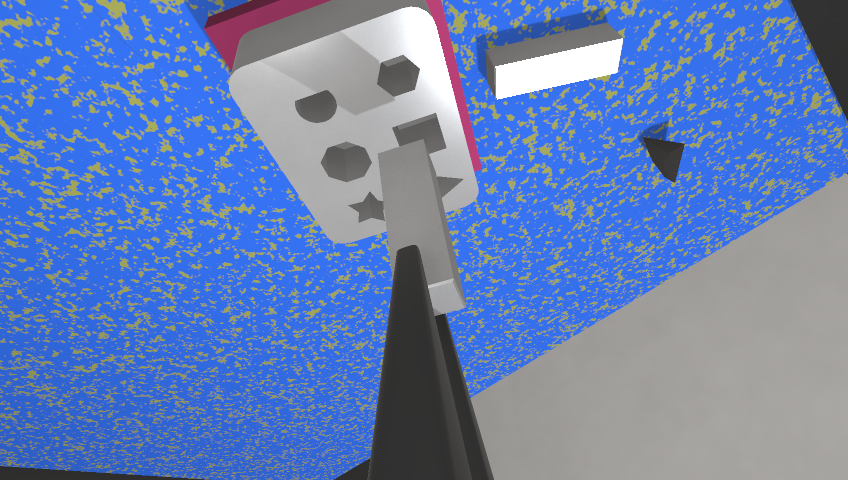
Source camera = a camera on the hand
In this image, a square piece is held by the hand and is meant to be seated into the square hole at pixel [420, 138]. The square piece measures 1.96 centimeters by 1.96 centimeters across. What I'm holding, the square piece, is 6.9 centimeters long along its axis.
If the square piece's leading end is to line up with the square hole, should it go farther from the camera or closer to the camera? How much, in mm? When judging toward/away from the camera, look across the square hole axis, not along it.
Farther, 16 mm
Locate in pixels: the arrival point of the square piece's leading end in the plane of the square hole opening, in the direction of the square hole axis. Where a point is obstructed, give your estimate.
[397, 115]
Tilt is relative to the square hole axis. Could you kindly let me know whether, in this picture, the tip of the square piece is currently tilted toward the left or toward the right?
The tip is tilted toward the right.
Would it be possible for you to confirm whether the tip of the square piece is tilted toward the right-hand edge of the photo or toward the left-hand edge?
It is tilted toward the right-hand edge.
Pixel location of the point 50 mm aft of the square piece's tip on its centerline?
[424, 256]
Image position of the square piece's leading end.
[407, 161]
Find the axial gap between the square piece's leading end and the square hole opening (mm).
36 mm
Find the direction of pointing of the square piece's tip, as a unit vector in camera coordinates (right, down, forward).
[-0.14, -0.77, 0.62]
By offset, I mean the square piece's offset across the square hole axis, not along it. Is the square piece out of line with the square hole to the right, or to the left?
left
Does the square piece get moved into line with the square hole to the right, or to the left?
right
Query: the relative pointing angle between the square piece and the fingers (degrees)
12°
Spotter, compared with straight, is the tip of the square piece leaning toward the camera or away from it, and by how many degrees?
Toward the camera, 4°
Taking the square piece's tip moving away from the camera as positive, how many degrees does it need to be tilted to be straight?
4°
